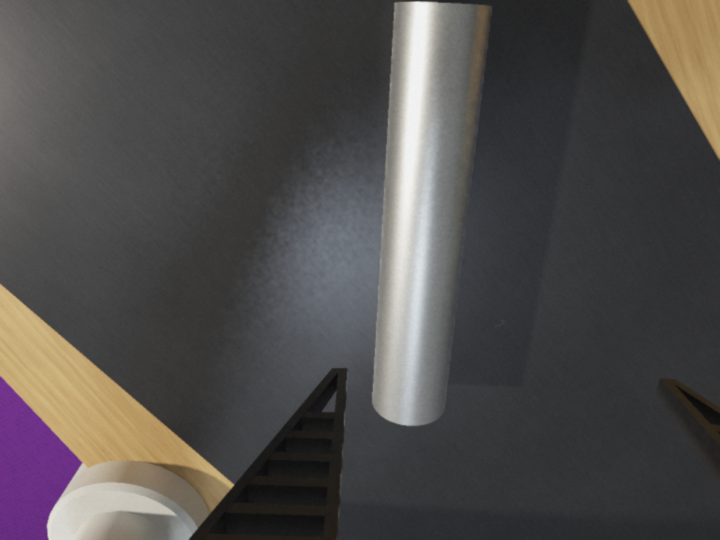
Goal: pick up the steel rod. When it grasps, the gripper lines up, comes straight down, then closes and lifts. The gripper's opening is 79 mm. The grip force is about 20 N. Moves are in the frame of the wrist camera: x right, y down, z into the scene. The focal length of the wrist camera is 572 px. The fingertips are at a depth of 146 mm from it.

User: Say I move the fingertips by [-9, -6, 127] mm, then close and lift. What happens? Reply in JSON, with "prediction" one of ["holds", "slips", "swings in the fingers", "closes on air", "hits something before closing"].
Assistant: {"prediction": "swings in the fingers"}

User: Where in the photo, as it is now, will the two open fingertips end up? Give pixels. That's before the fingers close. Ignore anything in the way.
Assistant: [333, 313] and [499, 319]

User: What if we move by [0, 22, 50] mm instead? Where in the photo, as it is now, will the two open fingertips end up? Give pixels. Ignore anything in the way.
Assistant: [350, 413] and [581, 420]

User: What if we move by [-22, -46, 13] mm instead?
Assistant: [270, 202] and [554, 211]

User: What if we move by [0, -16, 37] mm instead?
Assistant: [349, 305] and [597, 313]

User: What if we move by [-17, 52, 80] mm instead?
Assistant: [308, 471] and [508, 478]

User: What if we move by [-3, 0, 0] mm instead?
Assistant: [334, 376] and [644, 386]

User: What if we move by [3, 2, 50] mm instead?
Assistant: [358, 355] and [589, 362]
